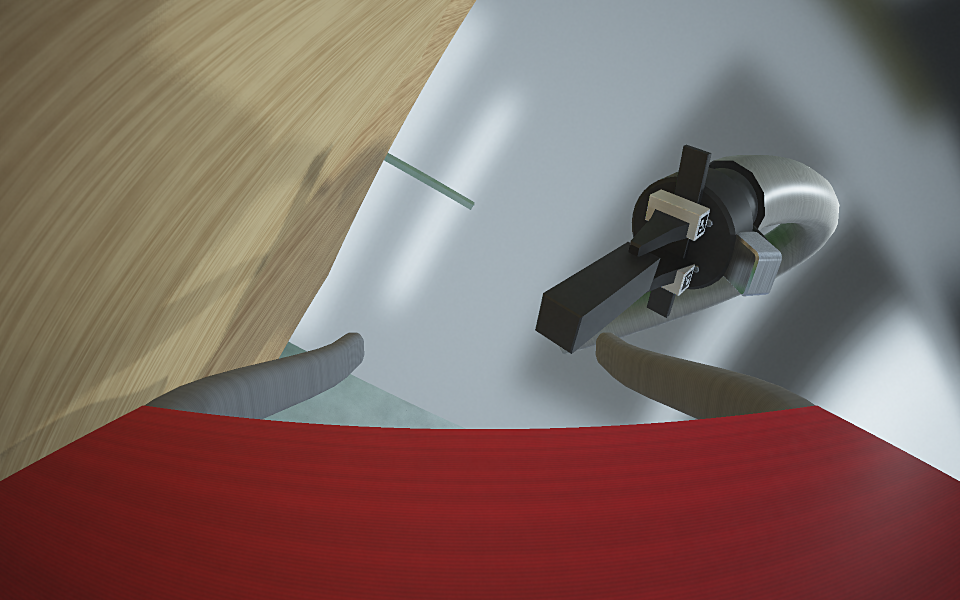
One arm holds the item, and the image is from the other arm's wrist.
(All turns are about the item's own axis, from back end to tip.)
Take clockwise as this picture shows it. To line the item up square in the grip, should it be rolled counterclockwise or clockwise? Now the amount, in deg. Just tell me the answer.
Counterclockwise, 4 deg
